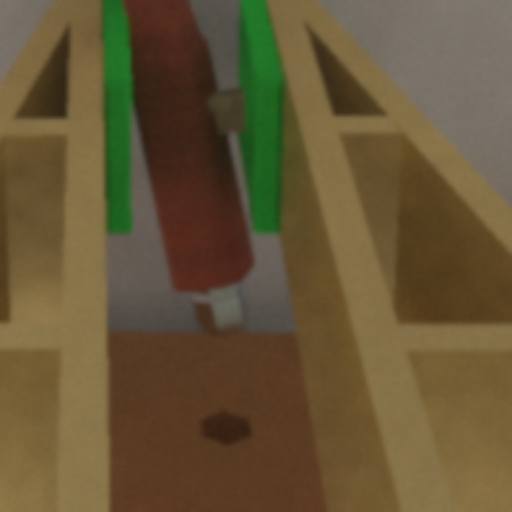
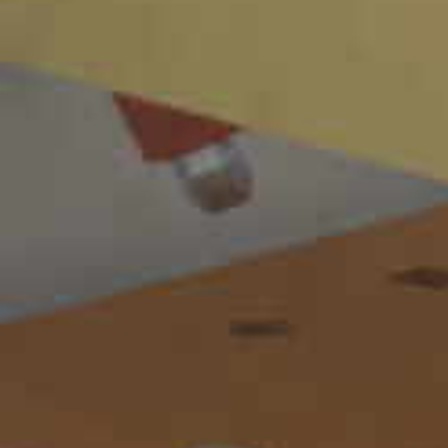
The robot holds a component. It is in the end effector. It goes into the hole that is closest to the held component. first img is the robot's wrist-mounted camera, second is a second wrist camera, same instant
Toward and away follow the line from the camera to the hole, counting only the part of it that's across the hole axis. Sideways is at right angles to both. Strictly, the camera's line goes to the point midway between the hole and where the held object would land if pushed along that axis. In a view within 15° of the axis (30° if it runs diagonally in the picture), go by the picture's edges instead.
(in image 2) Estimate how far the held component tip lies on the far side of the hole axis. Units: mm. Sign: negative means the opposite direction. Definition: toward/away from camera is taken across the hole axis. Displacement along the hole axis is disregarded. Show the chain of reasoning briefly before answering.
Image 2: tip at x=229, y=206, hole at x=257, y=328
Image 1: tip at x=226, y=330, hole at x=225, y=426
Let g be the gap along the axis, d the offset away from image 2's camera, and s the offset to the right in image 2
s ≈ -1.1 mm
In image 2 it looks 9.1 mm out along the axis: 0.96 g + 0.28 d = 9.1
In image 1 it looks -0.1 mm across the axis (right is positive): 0.65 d + 0.76 s = -0.1
Solving: g = 9.1 mm, d = 1.1 mm
Final answer: 1.1

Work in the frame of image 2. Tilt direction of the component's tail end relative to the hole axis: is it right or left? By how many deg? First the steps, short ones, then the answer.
Tip at x=229, y=206
10 mm back along its center line: x=167, y=85
If it were straight, that would be at x=216, y=75
The difference has a component of 49.8 px left
At about 14.3 px/mm, that's 49.8 / 14.3 = 3.5 mm
Its tail end leans asin(3.5 / 10) = 20° that way, so its tip points right
Final answer: Left, 20°

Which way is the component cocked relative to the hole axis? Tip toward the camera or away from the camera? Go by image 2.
Toward

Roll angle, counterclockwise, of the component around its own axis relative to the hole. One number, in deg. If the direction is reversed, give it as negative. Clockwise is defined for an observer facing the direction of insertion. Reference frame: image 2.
-16
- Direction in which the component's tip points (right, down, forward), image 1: [0.21, 0.98, 0.03]
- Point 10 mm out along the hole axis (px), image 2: x=244, y=197
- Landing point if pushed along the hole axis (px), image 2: x=241, y=323
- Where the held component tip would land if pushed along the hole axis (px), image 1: x=224, y=416
